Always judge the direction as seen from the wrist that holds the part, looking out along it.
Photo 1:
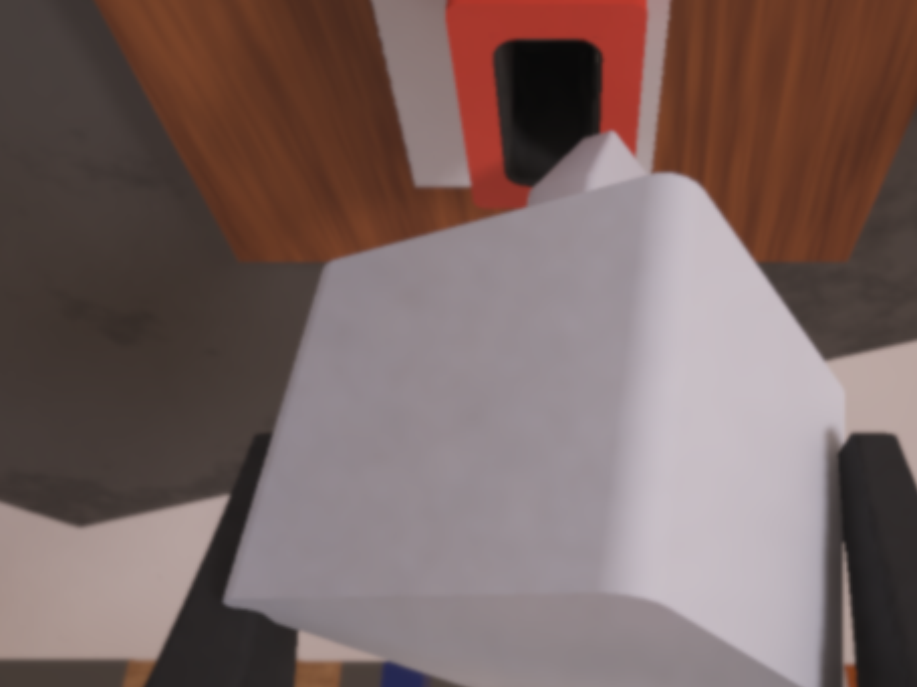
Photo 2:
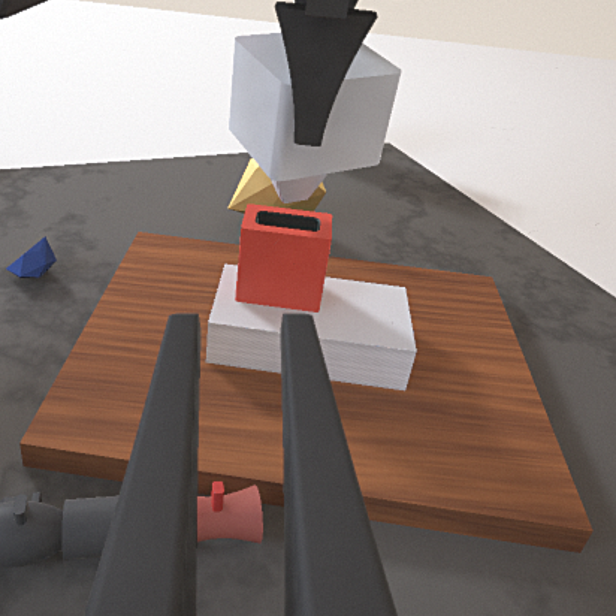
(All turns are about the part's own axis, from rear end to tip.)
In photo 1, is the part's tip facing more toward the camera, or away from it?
Away

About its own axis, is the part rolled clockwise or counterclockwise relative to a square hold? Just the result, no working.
Counterclockwise
